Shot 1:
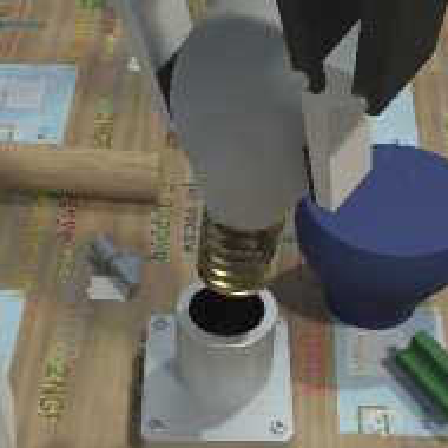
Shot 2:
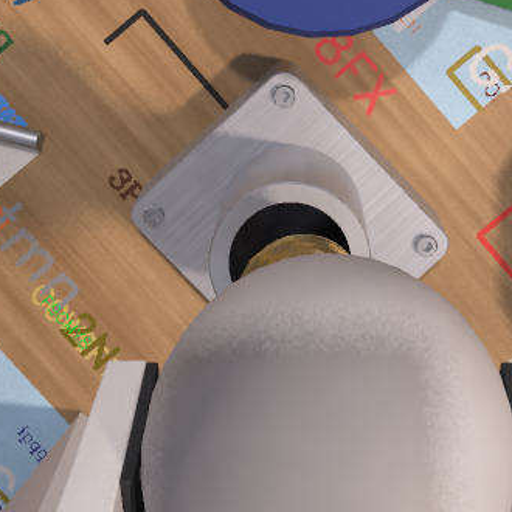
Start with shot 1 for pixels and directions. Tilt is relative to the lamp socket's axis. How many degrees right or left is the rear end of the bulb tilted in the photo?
6° right.

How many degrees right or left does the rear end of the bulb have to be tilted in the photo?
6° left.

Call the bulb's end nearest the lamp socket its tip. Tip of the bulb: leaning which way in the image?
Left

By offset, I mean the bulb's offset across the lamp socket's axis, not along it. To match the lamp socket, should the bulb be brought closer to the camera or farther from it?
Farther

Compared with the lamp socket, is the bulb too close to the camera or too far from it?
Too close

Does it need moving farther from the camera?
Yes.

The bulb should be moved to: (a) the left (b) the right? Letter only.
a

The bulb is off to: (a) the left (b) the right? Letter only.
b
